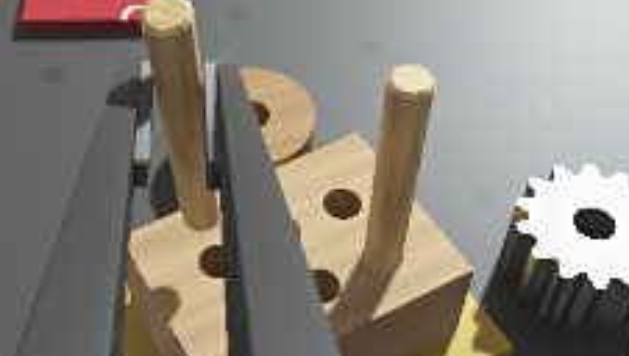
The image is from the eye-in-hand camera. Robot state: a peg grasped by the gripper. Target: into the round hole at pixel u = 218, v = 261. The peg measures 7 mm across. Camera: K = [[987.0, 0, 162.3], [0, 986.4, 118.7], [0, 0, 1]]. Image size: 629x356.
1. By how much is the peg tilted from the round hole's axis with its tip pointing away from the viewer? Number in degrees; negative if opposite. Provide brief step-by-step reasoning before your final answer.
Tip at (201, 215)
50 mm back along its center line: (172, 49)
If it were straight, that would be at (185, 8)
The difference has a component of 37.3 px toward the viewer
At about 4.96 px/mm, that's 37.3 / 4.96 = 7.5 mm
Its top leans asin(7.5 / 50) = 9° that way, so its tip points away from the viewer
=> +9
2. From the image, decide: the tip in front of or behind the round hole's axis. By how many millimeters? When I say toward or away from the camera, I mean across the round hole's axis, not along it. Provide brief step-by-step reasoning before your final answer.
Tip at (201, 215), round hole at (218, 261)
Gap along the axis ≈ 8.4 mm
Pushed straight in, it lands at (204, 242)
Its miss has a component of 19.7 px away from the viewer
Scale that way ≈ 4.56 px/mm
Offset = 19.7 / 4.56 = 4.3 mm
=> Behind, 4.3 mm
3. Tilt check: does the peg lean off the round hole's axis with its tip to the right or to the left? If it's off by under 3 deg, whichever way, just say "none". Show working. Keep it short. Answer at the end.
Tip at (201, 215)
50 mm back along its center line: (172, 49)
If it were straight, that would be at (185, 8)
The difference has a component of 15.3 px to the left
At about 7.21 px/mm, that's 15.3 / 7.21 = 2.1 mm
Its top leans asin(2.1 / 50) = 2° that way, so its tip points to the right
=> none
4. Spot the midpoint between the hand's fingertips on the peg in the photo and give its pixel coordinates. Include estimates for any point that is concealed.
(178, 73)
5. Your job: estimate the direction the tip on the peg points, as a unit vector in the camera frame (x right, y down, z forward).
[0.11, 0.54, 0.84]
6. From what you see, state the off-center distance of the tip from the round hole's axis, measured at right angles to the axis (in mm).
4.9 mm
